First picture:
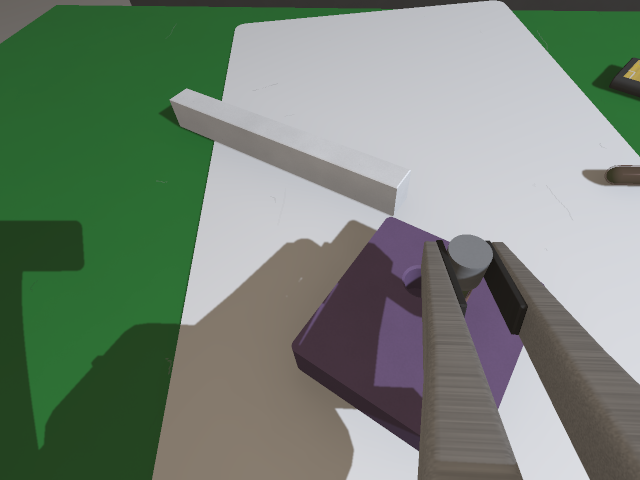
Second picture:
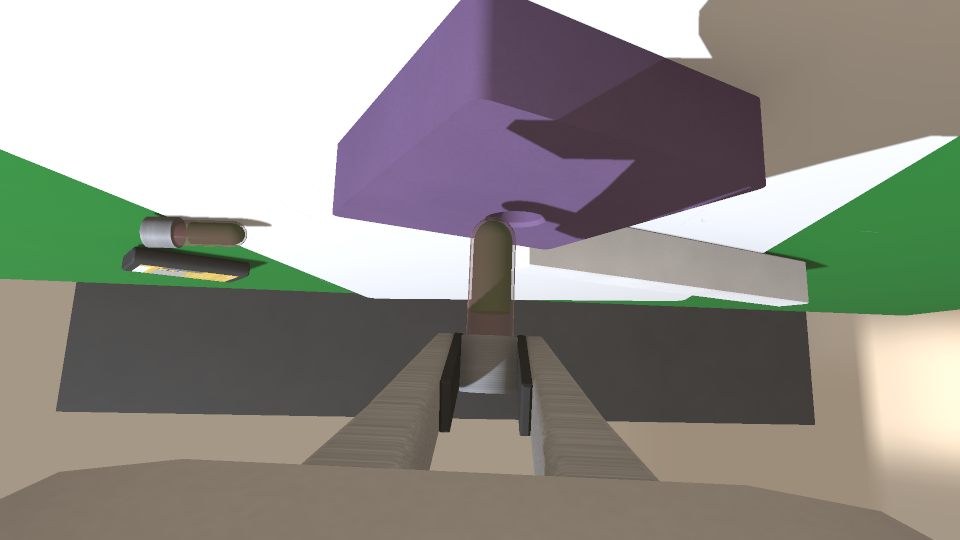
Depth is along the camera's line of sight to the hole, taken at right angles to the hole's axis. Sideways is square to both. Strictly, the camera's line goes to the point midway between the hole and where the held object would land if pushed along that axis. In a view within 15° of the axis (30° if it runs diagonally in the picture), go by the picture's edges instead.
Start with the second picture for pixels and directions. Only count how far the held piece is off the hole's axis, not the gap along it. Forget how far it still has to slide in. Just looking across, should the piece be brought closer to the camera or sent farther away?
farther away

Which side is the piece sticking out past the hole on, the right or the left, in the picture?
left

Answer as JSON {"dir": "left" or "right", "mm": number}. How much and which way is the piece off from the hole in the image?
{"dir": "left", "mm": 6}
